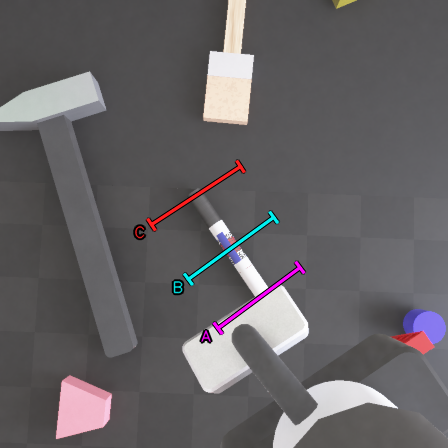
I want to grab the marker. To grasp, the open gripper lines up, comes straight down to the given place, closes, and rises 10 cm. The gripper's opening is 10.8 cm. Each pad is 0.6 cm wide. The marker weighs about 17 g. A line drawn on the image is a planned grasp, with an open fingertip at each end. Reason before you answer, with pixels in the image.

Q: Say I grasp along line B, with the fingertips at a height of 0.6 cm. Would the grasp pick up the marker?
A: Open fingertips: (188, 279) and (273, 217)
Way in: clear.
The fingers overlap it by 1.0 cm from their tips.
Width at the pads: 1.5 cm
Once gripped, the pads press on it head-on.
Weight: about 17 g
Center of mass: (231, 248), 0.0 cm horizontally from the middle of where it's gripped
The pads can hold that.
Answer: Yes.
